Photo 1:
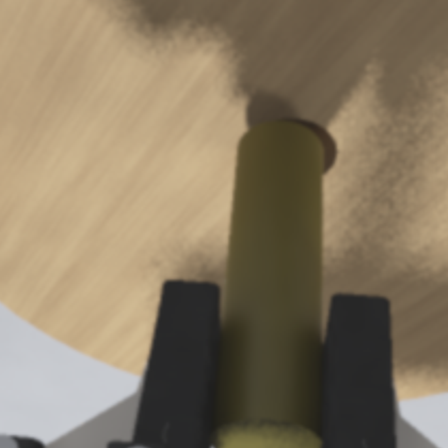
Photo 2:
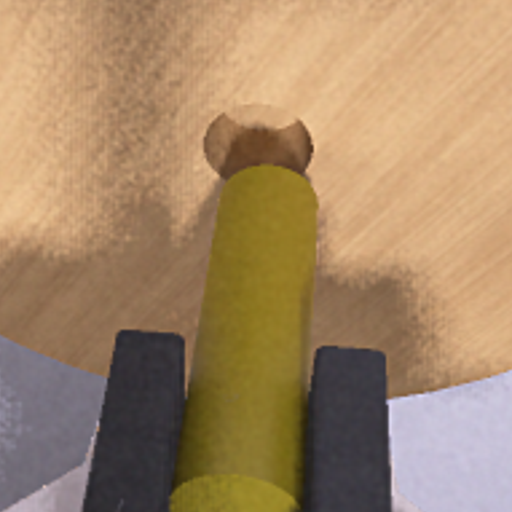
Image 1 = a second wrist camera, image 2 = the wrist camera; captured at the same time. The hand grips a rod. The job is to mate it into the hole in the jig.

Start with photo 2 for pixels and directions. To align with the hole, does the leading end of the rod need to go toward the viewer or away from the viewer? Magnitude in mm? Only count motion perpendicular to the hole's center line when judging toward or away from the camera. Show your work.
Photo 2: tip at (268, 204), hole at (258, 148)
Photo 1: tip at (279, 151), hole at (292, 152)
Let g be the gap along the axis, d the offset away from photo 2's camera, and s the offset to the right in photo 2
s ≈ 2.2 mm
In photo 2 it looks 7.8 mm out along the axis: 0.63 g + 0.78 d - 0.01 s = 7.8
In photo 1 it looks 0.0 mm out along the axis: 0.69 g - 0.72 d - 0.02 s = 0.0
Solving: g = 5.7 mm, d = 5.4 mm
Answer: Toward, 5.4 mm

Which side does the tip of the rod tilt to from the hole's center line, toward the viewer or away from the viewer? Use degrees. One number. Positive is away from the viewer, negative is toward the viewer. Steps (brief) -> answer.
If it were straight, the rod would be seen about 42° from end-on
It's seen about 40° from end-on
Its back end leans 42 - 40 = 2° toward the viewer, so its tip points away from the viewer
Answer: +2

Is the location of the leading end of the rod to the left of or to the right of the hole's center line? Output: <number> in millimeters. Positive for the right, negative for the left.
+2.2

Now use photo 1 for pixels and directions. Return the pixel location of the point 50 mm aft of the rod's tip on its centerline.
(266, 439)

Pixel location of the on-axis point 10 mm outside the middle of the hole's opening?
(290, 194)

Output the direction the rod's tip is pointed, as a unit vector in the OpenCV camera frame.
[0.07, -0.77, 0.64]

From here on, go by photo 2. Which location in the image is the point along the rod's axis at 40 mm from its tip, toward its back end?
(243, 431)

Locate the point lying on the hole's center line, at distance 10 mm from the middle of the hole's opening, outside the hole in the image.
(253, 194)

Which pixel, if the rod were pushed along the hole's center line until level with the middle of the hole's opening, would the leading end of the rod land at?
(270, 178)

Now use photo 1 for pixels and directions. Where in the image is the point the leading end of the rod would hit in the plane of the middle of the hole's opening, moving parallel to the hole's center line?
(281, 128)

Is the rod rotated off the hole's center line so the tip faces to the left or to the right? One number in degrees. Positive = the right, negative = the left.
-1

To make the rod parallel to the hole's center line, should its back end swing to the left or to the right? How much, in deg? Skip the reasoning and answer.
Left, 1°
